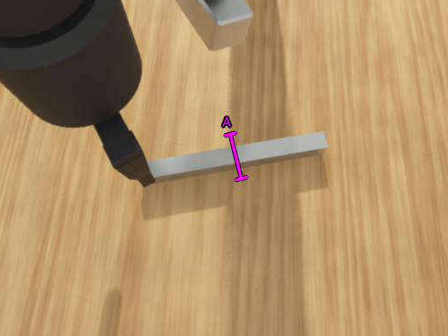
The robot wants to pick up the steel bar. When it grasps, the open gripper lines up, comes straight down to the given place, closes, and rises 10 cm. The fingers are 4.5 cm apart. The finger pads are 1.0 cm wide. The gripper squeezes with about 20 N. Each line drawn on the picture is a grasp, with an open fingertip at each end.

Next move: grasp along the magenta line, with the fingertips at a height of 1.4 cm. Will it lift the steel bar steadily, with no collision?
Yes.
